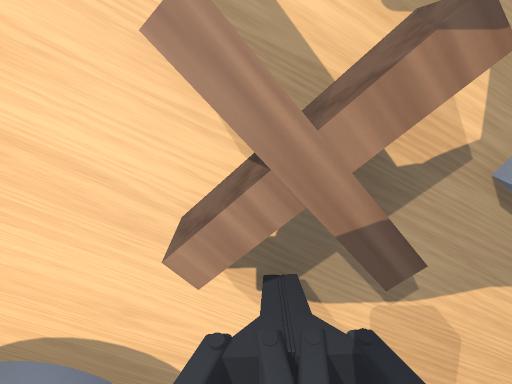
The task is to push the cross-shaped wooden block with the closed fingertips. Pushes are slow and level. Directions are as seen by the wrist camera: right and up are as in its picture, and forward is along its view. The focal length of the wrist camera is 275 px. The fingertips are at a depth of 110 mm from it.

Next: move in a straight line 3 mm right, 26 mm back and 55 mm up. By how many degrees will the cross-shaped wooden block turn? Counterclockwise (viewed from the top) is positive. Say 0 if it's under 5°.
0

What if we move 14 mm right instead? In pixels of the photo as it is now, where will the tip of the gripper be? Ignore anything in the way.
(316, 291)

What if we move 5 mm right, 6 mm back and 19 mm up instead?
(293, 246)
